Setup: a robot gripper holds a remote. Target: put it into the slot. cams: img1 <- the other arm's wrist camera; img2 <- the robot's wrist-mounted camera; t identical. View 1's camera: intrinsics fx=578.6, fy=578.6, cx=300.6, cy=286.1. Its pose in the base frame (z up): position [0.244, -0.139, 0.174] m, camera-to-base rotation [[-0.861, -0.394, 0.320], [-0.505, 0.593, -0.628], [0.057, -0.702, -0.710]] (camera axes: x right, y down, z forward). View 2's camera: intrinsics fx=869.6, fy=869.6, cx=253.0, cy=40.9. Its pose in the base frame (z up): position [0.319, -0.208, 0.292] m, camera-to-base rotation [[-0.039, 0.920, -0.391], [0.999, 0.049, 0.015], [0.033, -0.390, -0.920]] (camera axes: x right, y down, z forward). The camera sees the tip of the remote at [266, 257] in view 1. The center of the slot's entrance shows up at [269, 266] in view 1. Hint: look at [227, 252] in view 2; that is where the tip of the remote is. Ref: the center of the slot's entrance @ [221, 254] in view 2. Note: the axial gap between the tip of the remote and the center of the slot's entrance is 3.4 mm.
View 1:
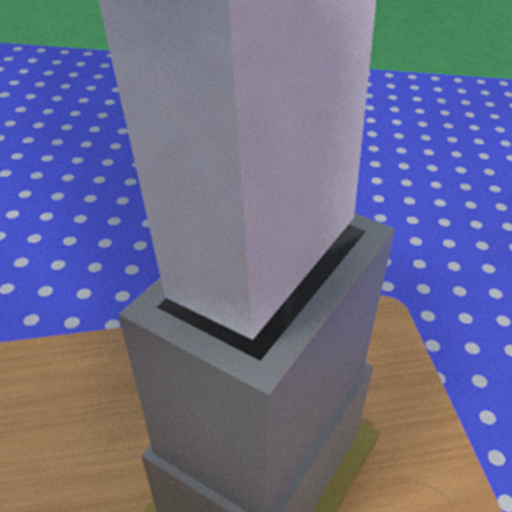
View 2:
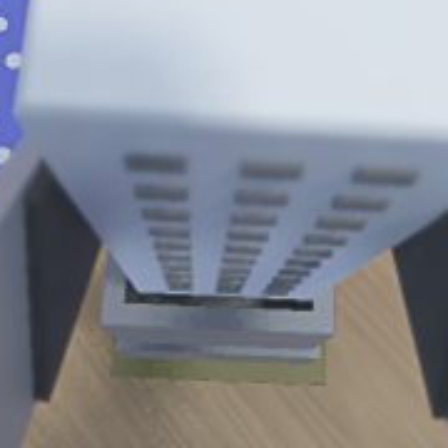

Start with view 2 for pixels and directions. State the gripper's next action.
It's lined up and straight, so guide it straight in.

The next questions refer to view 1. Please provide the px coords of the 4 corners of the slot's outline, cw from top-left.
[156, 307], [276, 194], [366, 231], [260, 361]

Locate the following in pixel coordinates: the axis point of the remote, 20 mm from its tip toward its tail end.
[263, 169]

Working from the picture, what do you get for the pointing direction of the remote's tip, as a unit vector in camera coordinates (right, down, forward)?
[-0.01, 0.70, 0.72]

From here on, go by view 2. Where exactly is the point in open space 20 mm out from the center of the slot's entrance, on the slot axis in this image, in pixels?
[221, 238]

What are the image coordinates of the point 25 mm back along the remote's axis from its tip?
[231, 235]

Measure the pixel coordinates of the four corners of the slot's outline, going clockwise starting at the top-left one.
[133, 200], [314, 208], [313, 311], [123, 303]

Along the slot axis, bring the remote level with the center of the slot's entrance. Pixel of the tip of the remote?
[227, 254]

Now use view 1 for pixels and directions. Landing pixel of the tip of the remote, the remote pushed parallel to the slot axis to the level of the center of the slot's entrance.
[266, 270]

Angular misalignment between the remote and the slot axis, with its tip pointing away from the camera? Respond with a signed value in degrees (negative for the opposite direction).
0
